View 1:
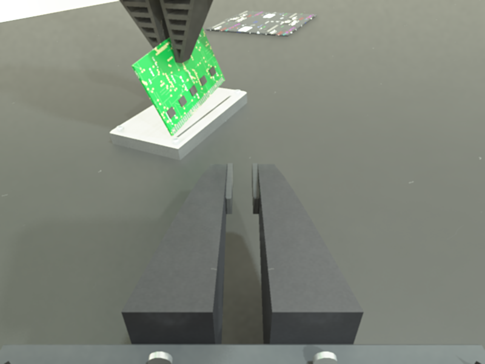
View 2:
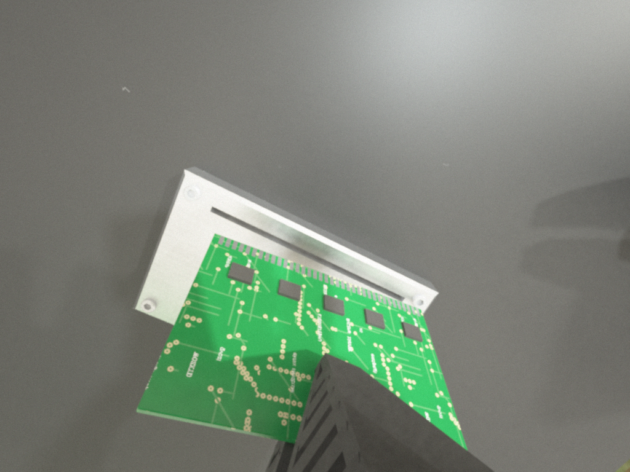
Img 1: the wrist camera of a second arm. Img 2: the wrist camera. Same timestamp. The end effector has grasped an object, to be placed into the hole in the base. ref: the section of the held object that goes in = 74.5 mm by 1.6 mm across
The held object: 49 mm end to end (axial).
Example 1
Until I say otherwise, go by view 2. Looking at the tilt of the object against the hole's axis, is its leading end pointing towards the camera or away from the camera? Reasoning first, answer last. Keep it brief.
If it were straight, the object would be seen about 26° from end-on
It's seen about 44° from end-on
Its rear end leans 44 - 26 = 18° away from the camera, so its leading end points towards the camera
Final answer: towards
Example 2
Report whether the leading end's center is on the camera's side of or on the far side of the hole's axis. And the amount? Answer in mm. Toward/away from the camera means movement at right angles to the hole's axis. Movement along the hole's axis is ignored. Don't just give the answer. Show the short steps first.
View 2: leading end at [327, 276], hole at [311, 256]
View 1: leading end at [200, 105], hole at [206, 114]
Let g be the gap along the axis, d the offset away from view 2's camera, and s the offset to the right in view 2
s ≈ 5.3 mm
In view 2 it looks 5.9 mm out along the axis: 0.38 g + 0.92 d - 0.06 s = 5.9
In view 1 it looks 6.3 mm out along the axis: 0.91 g + 0.06 d - 0.41 s = 6.3
Solving: g = 9.1 mm, d = 3.0 mm
Final answer: 3.0 mm to the far side
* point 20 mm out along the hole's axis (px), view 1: [203, 88]
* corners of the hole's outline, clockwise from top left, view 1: [176, 136], [229, 95], [231, 96], [179, 136]
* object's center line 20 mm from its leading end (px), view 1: [188, 80]
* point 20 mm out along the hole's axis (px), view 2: [309, 283]
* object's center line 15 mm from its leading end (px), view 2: [328, 313]
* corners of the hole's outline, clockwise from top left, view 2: [215, 207], [402, 296], [399, 301], [213, 213]
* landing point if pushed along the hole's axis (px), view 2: [326, 264]
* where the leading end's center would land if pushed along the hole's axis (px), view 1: [201, 117]
